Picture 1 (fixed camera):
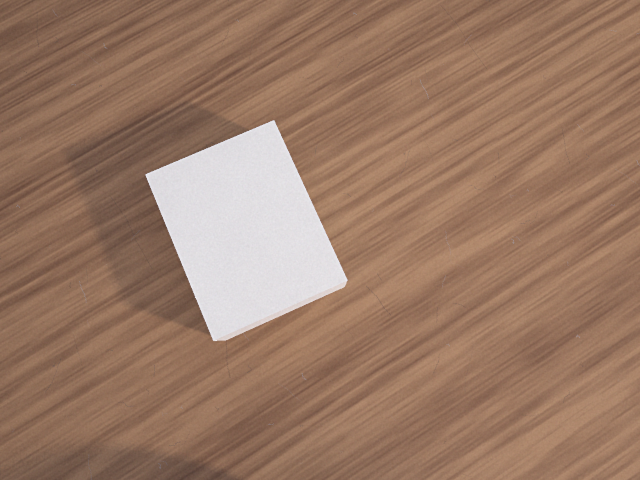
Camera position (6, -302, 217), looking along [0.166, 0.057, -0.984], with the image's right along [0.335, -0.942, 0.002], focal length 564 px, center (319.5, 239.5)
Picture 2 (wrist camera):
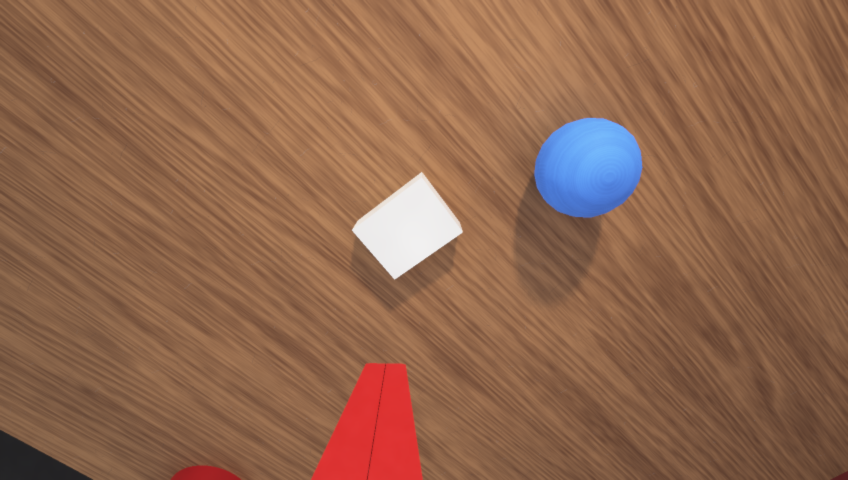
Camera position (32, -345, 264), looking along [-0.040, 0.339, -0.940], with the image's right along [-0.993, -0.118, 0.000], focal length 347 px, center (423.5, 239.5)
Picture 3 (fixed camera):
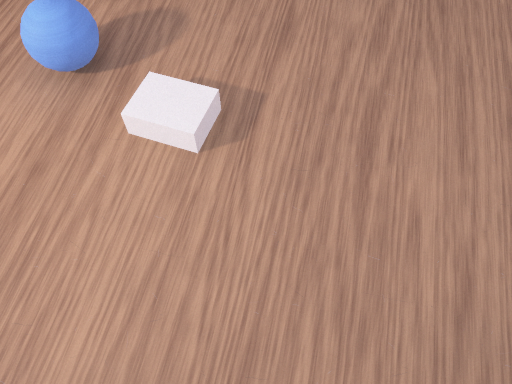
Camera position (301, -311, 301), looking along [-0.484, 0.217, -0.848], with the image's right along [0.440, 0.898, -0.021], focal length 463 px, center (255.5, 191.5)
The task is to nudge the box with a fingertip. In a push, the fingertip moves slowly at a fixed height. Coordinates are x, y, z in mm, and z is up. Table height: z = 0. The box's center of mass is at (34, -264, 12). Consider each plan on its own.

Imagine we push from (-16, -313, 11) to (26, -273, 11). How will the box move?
It slides along with almost no turn.

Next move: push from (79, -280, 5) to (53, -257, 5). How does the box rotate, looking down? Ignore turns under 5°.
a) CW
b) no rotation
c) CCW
c

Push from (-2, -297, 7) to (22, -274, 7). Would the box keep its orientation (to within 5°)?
Yes.

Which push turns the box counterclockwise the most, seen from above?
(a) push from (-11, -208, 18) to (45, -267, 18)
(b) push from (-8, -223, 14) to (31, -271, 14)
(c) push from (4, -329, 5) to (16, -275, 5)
(b)

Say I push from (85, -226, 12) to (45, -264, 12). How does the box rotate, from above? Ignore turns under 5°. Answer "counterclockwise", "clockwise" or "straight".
clockwise

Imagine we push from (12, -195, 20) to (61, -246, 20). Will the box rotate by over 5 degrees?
Yes

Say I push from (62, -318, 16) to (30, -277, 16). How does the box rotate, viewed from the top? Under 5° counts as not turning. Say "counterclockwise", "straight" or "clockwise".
clockwise

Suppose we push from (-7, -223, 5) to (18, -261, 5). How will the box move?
It slides, and turns counterclockwise by about 10° (seen from above).

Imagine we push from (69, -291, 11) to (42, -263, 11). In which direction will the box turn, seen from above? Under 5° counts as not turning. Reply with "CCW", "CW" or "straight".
CCW

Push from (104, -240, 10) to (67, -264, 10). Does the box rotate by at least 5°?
Yes.
